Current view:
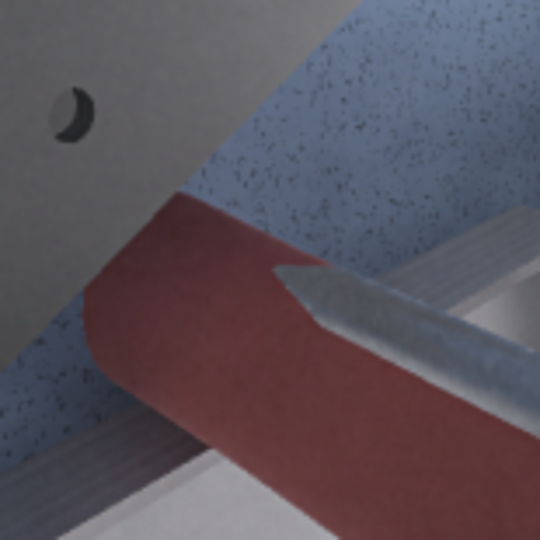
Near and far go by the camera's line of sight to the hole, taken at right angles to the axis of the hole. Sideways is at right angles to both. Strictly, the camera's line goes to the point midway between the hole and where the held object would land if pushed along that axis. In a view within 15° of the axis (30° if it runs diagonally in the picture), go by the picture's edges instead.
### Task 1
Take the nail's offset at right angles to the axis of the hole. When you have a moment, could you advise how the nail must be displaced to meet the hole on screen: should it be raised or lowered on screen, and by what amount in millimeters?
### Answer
Raised, 5.3 mm
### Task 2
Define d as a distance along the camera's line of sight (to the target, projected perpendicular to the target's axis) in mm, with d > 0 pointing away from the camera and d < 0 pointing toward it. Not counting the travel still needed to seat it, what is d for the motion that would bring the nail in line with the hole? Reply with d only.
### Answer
-11.5
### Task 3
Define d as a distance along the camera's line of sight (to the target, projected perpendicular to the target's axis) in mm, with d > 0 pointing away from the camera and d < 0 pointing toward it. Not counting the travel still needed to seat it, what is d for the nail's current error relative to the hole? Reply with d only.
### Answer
11.5
